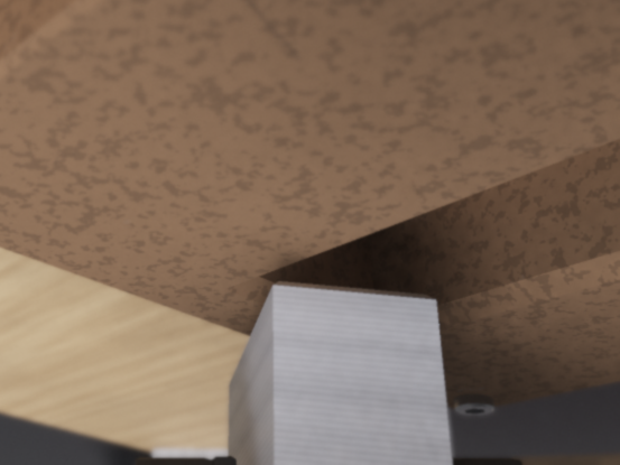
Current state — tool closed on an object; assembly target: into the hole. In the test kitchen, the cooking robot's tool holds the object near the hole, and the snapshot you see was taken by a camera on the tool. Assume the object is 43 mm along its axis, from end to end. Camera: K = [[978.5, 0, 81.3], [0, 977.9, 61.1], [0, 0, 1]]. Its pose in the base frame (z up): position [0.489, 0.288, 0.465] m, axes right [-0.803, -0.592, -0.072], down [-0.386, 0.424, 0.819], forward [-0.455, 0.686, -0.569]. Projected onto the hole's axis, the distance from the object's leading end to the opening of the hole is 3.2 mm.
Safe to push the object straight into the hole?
No. Swing the object's rear end 2° right, pivoting on its leading end. Turn it 37° clockwise, as seen from its rear end. Shift the object 17 mm right and 13 mm closer to the camera. Then push it straight in.
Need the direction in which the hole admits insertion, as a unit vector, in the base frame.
[0.00, 0.00, -1.00]
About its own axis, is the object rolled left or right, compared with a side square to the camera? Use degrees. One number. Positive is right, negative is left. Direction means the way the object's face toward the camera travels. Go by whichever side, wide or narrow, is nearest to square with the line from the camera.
+11
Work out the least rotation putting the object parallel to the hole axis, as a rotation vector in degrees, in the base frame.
[2, 0, 0]
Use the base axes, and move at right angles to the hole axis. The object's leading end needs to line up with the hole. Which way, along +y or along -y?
-y
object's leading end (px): (317, 341)
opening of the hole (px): (476, 263)
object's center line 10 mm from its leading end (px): (320, 432)
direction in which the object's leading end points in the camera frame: [0.10, -0.84, 0.54]
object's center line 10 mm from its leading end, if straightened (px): (323, 431)
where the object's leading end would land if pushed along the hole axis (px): (315, 314)
